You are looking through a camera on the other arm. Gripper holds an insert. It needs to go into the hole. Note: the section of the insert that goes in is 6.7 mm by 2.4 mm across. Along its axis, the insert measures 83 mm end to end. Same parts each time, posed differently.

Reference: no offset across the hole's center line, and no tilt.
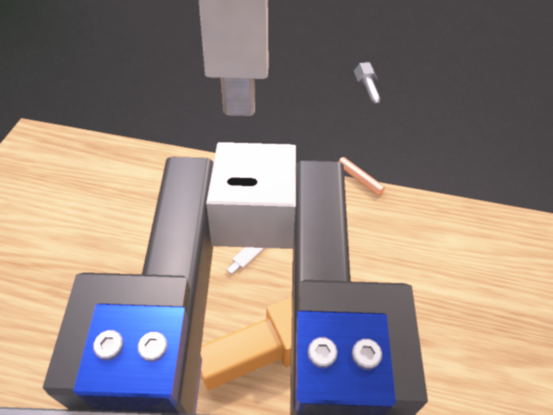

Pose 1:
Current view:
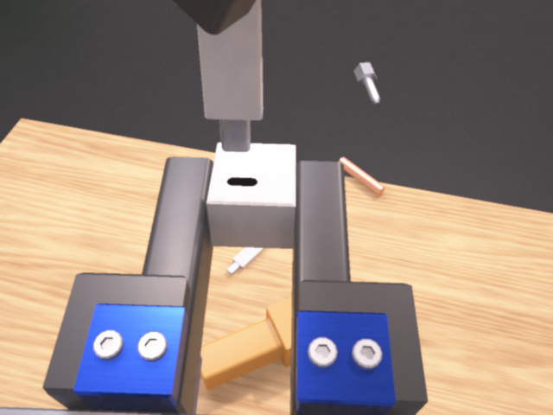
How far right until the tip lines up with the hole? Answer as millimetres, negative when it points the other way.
+1.1

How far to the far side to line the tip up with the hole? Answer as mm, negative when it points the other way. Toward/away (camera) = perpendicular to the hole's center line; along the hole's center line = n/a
-1.0

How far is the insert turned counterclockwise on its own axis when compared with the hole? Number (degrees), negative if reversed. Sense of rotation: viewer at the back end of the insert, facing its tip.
0
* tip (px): x=236, y=149
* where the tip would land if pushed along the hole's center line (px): x=237, y=179

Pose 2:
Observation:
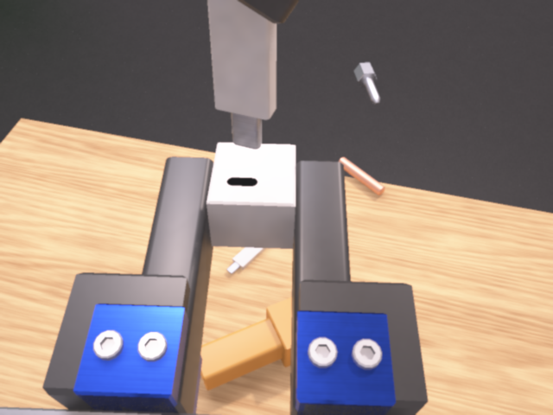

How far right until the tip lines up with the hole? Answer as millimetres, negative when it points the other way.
-1.5

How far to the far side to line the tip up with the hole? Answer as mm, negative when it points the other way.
+0.3

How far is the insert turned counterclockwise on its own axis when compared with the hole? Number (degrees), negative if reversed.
-17
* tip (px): x=247, y=144
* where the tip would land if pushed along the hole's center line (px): x=248, y=182

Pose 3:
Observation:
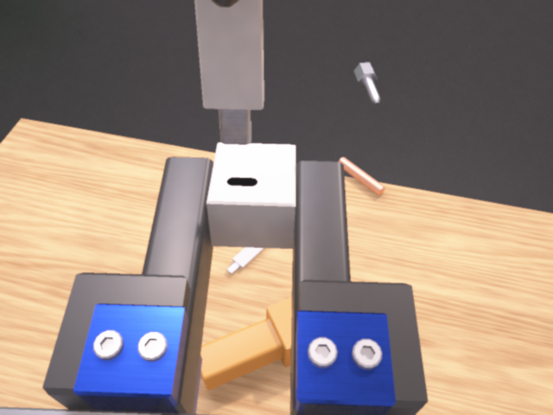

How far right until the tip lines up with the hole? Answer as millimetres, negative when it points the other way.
+1.0

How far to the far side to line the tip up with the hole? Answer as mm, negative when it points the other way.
+1.7

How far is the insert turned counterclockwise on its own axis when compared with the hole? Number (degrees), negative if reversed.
0
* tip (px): x=235, y=141
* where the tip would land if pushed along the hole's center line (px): x=238, y=186

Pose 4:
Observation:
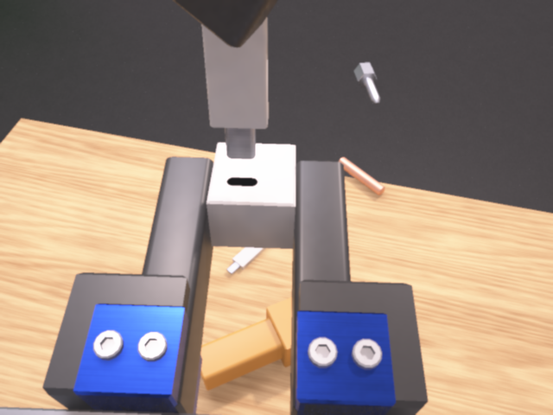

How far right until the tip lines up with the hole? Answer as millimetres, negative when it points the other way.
0.0

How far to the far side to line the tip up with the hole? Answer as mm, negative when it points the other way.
+0.3

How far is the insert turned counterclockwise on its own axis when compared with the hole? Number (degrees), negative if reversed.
0
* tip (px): x=241, y=156
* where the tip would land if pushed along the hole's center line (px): x=242, y=182

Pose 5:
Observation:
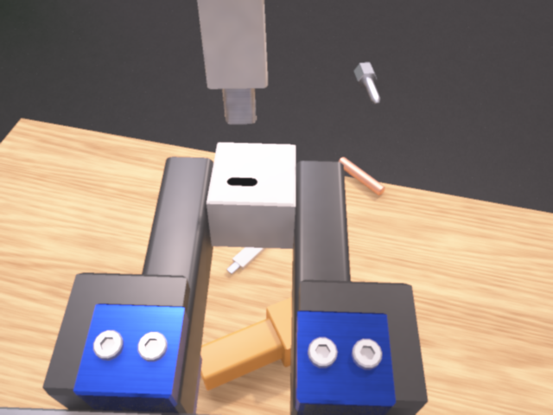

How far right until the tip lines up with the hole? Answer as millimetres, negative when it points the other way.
-0.3

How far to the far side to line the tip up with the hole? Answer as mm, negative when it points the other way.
-2.0

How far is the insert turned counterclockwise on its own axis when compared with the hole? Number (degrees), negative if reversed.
+2
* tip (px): x=240, y=120
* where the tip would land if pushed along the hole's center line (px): x=243, y=176

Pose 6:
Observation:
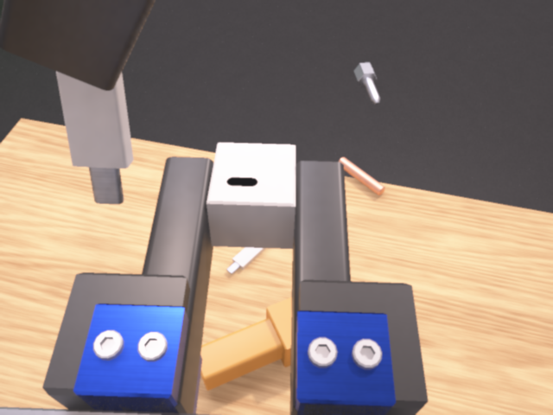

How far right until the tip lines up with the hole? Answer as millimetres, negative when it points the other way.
+31.1

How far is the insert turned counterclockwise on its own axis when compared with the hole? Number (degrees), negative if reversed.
-1
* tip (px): x=109, y=201
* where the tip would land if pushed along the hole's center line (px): x=109, y=203

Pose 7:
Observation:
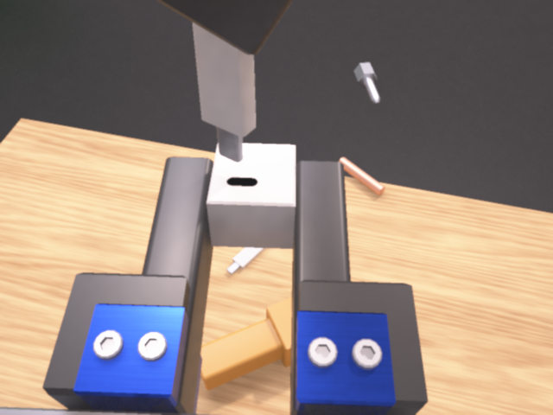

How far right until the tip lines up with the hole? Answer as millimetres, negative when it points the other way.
+2.4

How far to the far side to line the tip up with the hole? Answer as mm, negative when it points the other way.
-4.5

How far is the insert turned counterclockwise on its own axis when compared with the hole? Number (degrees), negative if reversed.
-32
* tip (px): x=230, y=156
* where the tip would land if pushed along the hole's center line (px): x=231, y=170
